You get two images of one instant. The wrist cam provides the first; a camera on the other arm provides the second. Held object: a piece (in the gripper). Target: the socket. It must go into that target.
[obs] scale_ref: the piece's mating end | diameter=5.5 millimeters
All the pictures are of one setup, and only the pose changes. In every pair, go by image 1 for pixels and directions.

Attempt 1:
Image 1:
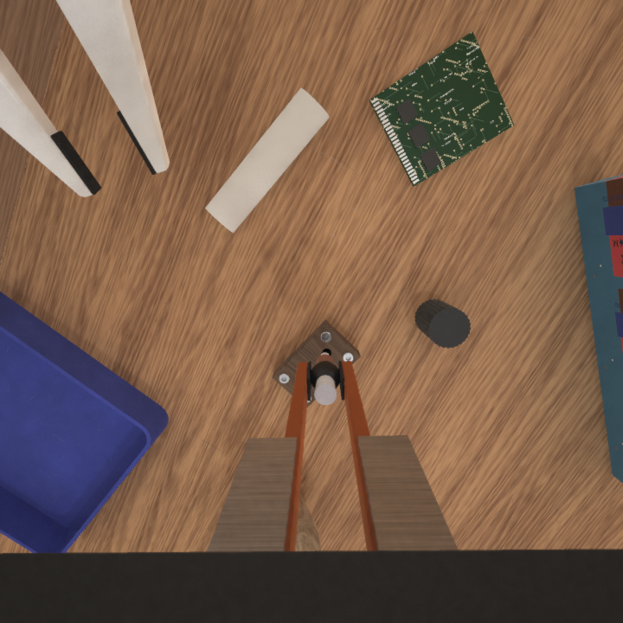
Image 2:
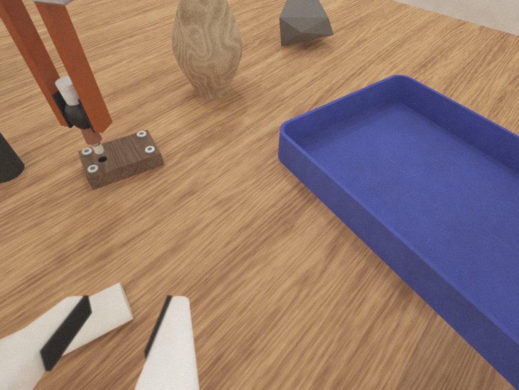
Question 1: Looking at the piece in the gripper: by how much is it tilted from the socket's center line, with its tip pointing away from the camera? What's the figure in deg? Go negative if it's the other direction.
0
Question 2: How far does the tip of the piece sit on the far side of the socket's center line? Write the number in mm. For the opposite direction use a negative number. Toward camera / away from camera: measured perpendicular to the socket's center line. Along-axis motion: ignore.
-0.4
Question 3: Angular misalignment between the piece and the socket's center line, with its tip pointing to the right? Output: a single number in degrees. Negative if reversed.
0
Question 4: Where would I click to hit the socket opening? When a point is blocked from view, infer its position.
(326, 353)

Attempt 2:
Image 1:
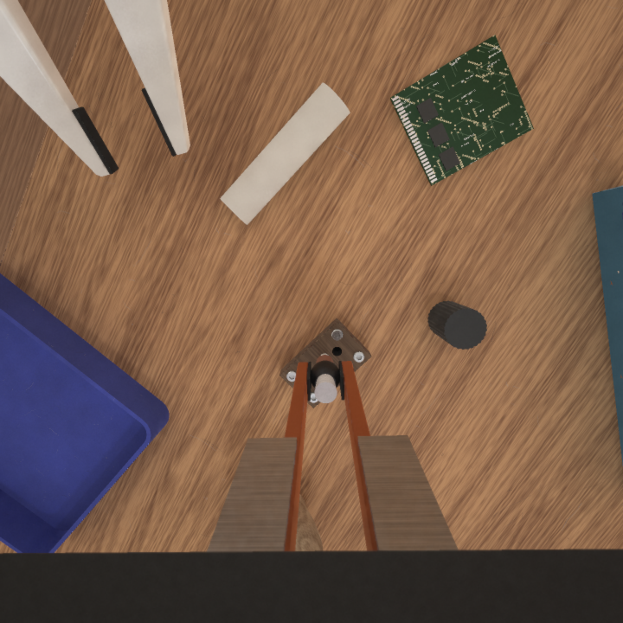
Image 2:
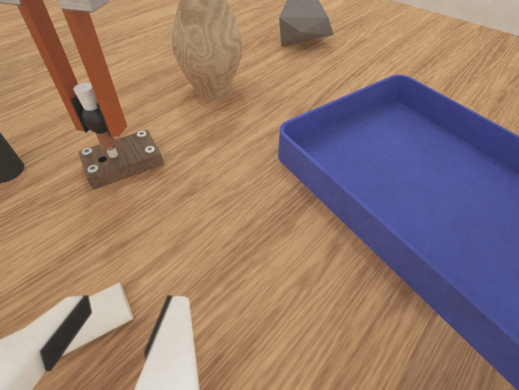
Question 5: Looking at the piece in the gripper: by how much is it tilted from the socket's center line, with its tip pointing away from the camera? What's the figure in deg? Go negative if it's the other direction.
0
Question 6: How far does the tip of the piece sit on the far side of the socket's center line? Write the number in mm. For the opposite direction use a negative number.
2.3
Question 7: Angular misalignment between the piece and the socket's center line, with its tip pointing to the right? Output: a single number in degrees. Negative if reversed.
0
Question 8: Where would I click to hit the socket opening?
(337, 351)

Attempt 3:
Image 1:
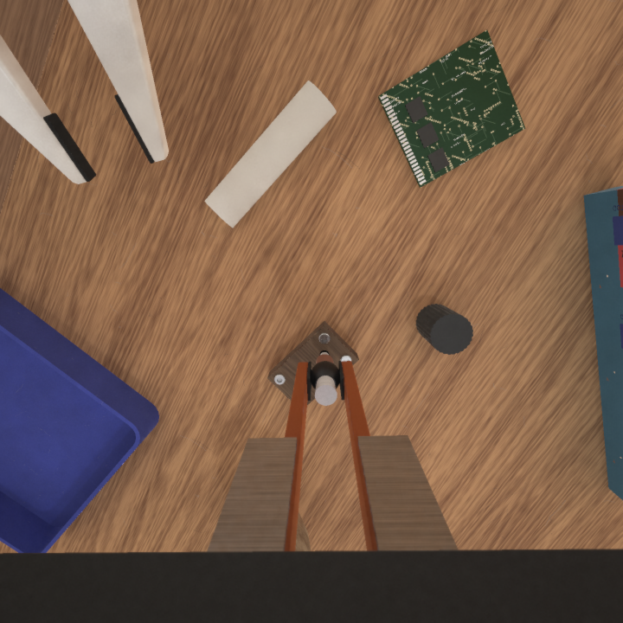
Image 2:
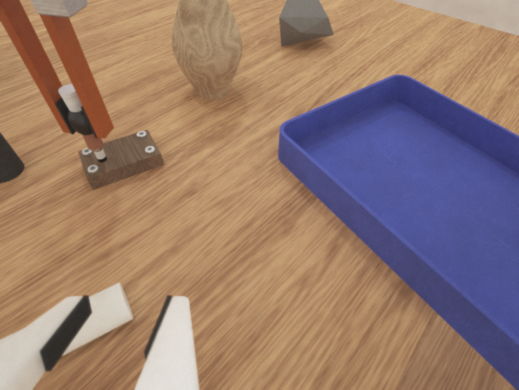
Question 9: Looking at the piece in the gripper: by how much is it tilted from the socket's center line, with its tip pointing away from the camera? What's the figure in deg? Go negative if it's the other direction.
0
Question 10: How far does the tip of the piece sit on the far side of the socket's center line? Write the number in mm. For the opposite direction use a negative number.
0.0
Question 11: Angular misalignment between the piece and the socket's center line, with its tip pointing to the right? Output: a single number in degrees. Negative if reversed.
0
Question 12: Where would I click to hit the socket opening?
(324, 354)

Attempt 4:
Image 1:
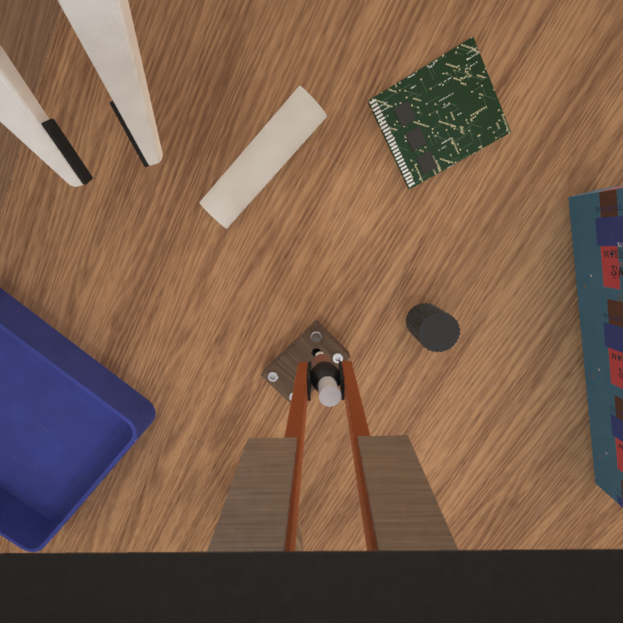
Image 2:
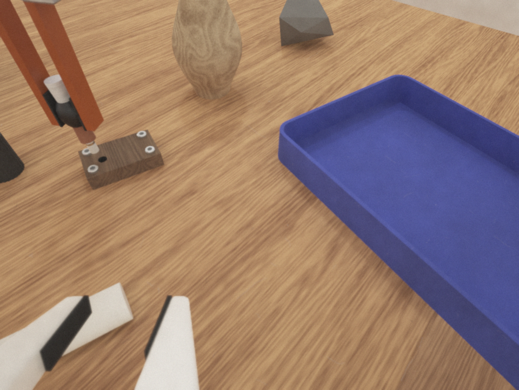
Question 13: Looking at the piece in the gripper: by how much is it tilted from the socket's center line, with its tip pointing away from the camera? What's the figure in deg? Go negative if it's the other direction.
-1
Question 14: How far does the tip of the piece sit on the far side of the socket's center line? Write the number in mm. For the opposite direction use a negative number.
-0.7
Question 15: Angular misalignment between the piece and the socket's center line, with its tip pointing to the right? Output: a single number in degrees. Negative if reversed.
-5
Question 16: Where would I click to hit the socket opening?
(316, 352)

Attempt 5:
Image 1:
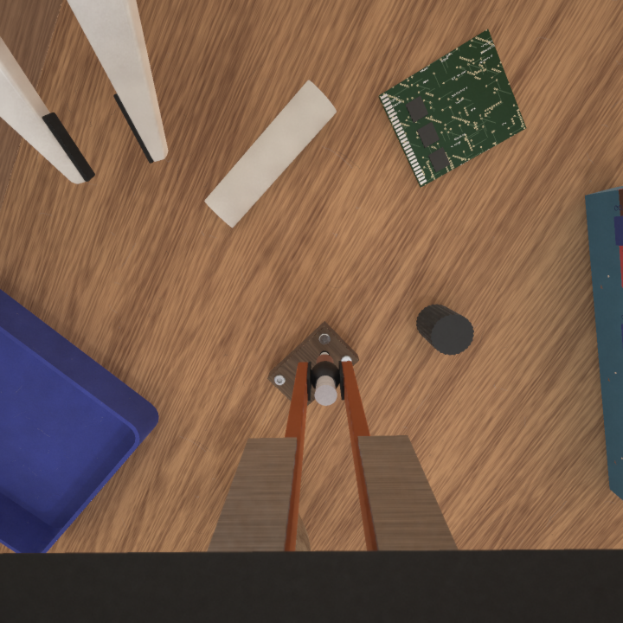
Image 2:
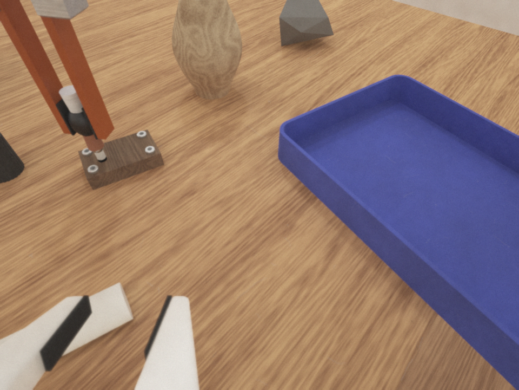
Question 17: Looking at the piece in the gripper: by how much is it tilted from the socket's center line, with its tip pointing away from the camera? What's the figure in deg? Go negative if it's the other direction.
0
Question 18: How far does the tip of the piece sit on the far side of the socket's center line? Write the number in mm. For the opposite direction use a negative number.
0.0
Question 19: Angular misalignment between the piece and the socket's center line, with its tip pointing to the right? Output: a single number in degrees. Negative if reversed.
0
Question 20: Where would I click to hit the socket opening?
(324, 355)
